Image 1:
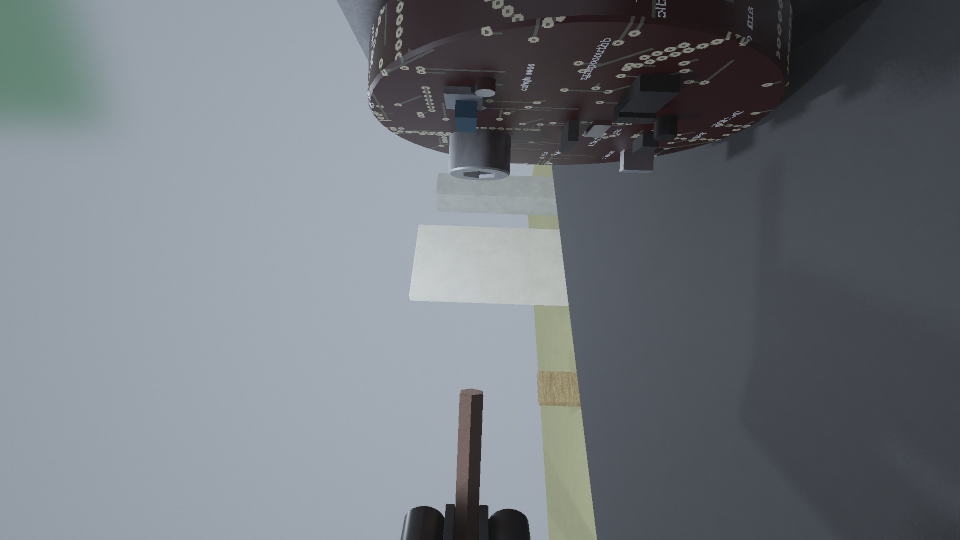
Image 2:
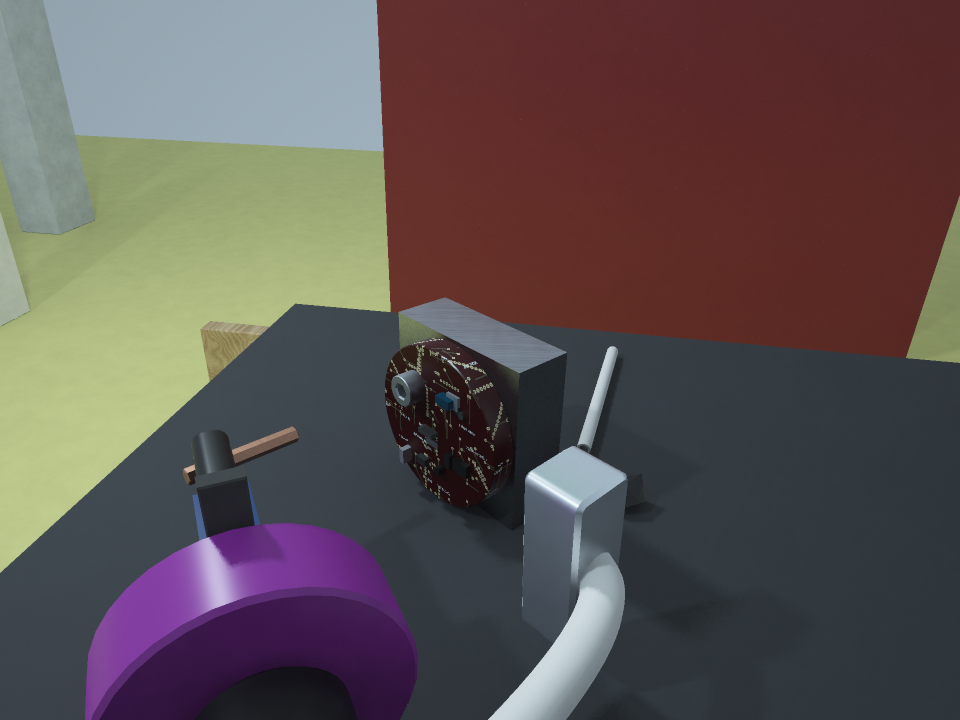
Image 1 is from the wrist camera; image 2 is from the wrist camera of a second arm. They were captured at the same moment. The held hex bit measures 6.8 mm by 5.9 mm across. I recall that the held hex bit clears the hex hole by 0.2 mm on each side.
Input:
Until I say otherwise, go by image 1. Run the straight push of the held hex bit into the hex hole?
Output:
Yes. It's lined up and straight, so slide it straight in.
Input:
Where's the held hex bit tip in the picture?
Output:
[471, 391]
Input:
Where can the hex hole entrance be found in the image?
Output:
[479, 174]
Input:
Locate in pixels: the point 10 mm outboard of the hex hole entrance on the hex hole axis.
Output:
[477, 214]
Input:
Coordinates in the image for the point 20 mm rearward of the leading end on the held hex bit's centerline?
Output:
[468, 470]
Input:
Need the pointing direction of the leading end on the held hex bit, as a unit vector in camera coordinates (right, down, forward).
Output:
[0.04, -1.00, -0.01]
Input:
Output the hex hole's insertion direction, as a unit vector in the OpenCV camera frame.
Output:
[0.04, -1.00, -0.01]
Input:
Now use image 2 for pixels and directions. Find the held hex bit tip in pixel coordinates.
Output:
[295, 433]
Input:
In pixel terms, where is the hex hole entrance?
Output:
[400, 391]
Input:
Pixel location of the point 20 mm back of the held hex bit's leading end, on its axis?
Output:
[251, 451]
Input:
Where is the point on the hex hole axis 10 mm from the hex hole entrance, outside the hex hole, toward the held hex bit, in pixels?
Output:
[382, 398]
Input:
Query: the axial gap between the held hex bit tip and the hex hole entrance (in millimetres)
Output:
54.5
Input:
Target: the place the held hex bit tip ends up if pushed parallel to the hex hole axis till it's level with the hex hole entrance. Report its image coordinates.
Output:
[400, 391]
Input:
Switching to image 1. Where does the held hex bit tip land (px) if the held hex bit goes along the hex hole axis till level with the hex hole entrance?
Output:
[479, 174]
